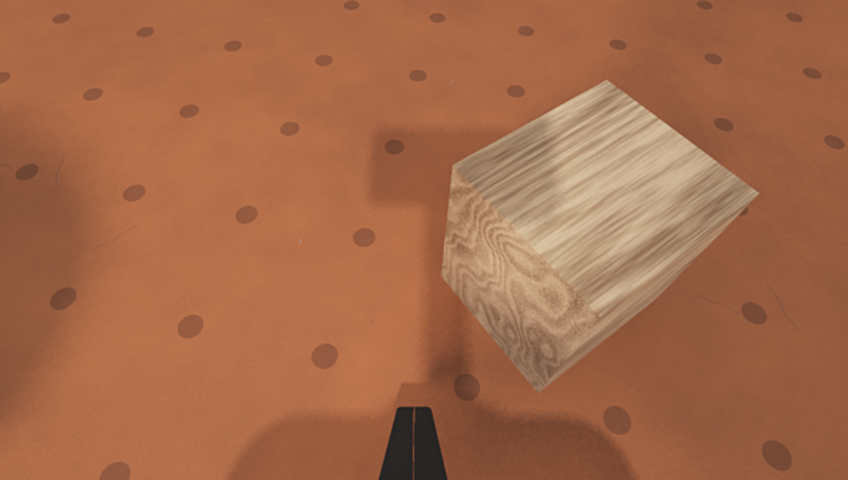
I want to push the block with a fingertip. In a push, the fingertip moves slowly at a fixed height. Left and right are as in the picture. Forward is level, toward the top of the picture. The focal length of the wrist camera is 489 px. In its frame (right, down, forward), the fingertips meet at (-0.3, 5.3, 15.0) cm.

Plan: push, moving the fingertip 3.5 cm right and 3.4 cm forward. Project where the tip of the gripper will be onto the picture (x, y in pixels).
(517, 309)

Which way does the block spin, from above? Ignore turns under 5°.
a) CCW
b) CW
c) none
c
